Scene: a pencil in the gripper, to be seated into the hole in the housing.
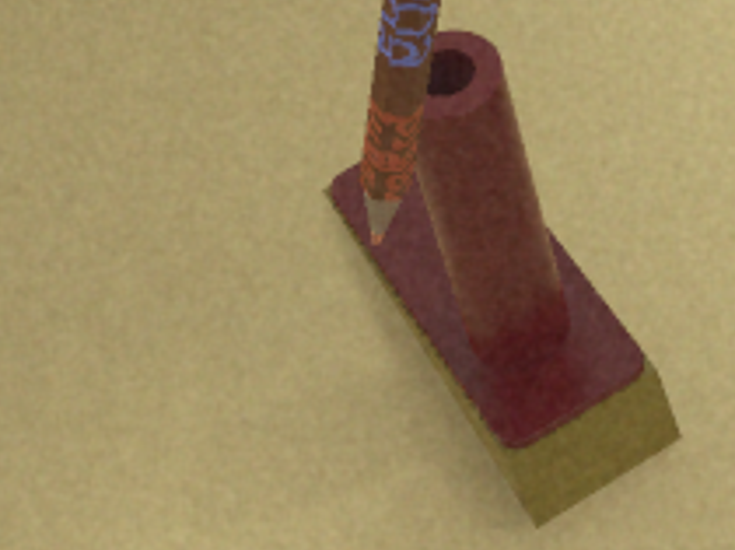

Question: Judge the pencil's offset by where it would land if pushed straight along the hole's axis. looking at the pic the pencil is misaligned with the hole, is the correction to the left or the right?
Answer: to the right

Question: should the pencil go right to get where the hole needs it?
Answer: yes

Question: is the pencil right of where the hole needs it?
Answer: no

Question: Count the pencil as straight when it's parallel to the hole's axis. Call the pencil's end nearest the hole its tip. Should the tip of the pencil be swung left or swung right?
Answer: It should be swung right.

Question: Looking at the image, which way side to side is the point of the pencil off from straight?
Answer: Left

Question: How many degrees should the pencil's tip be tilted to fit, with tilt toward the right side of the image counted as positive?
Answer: 16°

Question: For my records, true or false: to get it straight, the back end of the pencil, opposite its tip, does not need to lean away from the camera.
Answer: False

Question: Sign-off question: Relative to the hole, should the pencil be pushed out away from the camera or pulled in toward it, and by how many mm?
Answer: Out away from the camera, 33.0 mm

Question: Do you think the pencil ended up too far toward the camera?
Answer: Yes

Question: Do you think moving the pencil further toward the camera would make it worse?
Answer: Yes
